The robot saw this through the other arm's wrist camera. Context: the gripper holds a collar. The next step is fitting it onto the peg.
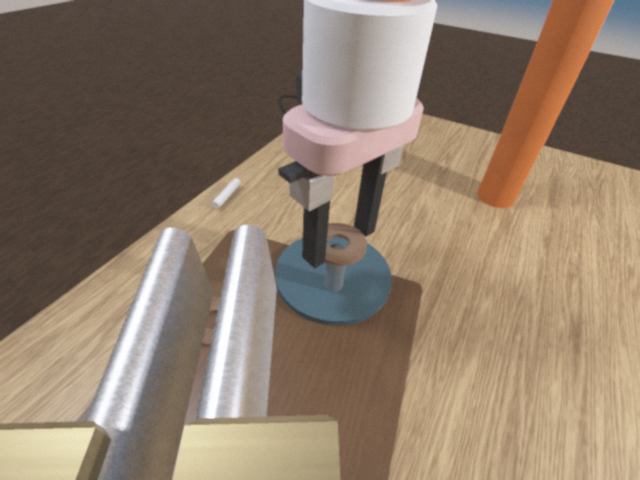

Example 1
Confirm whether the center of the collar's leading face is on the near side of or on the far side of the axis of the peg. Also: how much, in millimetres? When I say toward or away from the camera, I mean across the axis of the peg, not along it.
0.9 mm to the near side

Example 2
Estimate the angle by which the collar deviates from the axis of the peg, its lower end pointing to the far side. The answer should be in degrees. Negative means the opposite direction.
0

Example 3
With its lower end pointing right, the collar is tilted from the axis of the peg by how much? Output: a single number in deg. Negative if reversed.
0
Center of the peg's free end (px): (337, 249)
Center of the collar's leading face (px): (338, 245)
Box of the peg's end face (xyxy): [328, 243, 346, 256]
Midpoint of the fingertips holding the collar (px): (339, 245)
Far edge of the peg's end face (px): (338, 243)
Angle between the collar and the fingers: 0 degrees
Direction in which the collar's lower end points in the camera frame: [-0.05, 0.73, 0.68]
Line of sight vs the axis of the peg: 45 degrees
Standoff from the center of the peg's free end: 6.4 mm
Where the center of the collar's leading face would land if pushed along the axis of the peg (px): (337, 250)
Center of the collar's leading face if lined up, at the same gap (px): (338, 244)
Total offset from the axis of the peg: 0.9 mm
